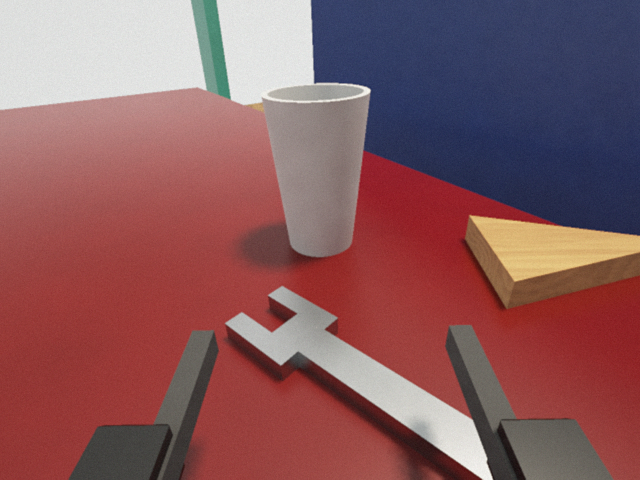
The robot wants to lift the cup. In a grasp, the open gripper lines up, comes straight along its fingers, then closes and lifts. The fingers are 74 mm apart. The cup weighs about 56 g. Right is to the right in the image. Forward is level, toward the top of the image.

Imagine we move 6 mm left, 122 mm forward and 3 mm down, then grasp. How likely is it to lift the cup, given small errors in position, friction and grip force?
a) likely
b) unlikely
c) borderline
b

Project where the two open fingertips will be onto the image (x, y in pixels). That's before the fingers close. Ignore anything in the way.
[255, 195] and [376, 191]

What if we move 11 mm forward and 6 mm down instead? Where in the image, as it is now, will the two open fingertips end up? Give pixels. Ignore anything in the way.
[227, 327] and [434, 323]

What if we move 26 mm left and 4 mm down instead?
[140, 348] and [363, 343]

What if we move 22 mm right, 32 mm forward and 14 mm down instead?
[293, 305] and [472, 301]

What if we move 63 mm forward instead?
[249, 239] and [406, 235]
